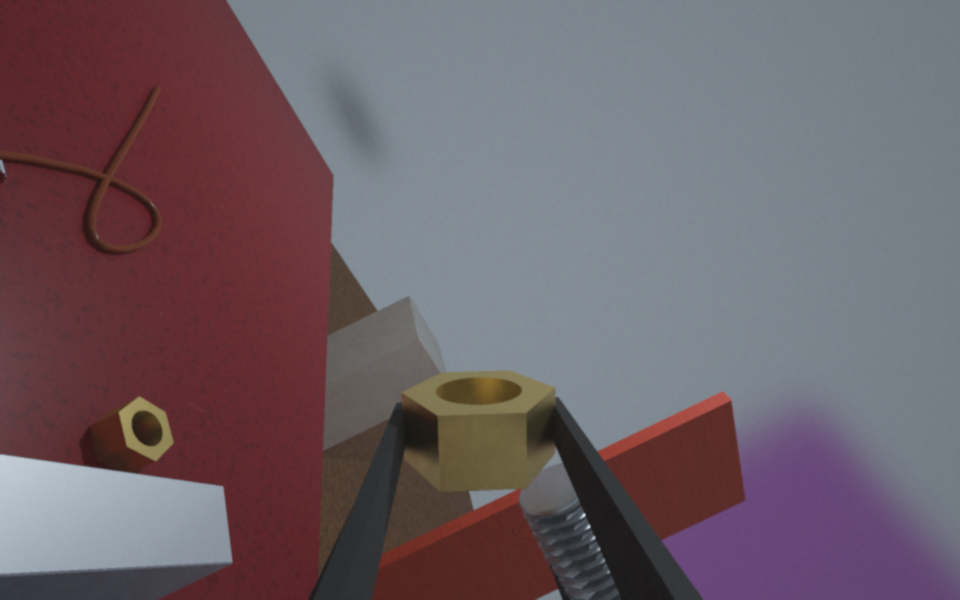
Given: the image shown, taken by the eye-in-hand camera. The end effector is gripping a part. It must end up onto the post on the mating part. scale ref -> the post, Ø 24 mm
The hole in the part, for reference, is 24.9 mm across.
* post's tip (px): [552, 485]
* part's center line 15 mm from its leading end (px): [479, 407]
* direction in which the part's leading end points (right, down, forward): [0.02, 0.99, 0.13]
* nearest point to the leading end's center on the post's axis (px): [526, 433]
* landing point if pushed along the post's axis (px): [506, 508]
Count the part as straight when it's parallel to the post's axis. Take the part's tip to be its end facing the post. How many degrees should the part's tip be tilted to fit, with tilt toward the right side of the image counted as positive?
25°
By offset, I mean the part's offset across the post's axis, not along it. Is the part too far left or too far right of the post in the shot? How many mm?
Left, 15.2 mm
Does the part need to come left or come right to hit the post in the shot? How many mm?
Right, 15.2 mm
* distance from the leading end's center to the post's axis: 15.3 mm
